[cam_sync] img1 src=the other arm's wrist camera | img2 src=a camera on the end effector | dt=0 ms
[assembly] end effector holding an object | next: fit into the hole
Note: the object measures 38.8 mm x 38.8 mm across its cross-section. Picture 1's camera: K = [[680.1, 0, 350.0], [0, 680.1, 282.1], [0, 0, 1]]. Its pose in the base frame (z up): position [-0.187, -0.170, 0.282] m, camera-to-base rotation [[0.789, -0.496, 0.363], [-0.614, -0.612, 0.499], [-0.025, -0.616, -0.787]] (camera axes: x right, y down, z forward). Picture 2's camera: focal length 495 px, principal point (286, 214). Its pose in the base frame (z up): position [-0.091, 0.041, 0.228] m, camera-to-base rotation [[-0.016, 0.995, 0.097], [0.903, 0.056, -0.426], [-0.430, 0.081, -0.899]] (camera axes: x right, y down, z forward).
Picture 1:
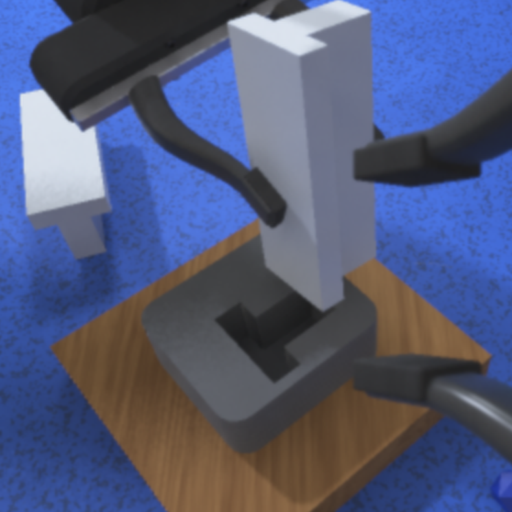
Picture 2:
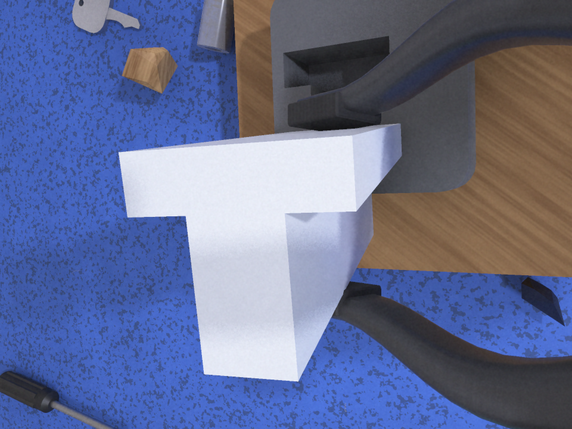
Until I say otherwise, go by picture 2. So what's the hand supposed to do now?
Tilt the object's back end 4° toward the top of the picture and 10° further from the camera, pivoting on its leading end. Move the object 28.1 mm toward the top of the picture and 12.0 mm further from the camera. Then guide it straight in.
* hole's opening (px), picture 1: (283, 322)
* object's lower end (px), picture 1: (329, 267)
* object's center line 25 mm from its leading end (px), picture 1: (325, 219)
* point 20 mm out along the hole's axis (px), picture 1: (278, 292)
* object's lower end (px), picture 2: (347, 182)
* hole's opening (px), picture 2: (335, 101)
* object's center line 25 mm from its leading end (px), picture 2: (334, 192)
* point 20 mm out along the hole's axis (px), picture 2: (314, 94)
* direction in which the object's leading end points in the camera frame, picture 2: [0.28, -0.19, 0.94]
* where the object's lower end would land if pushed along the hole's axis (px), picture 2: (352, 182)
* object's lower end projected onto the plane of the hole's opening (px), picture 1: (329, 275)
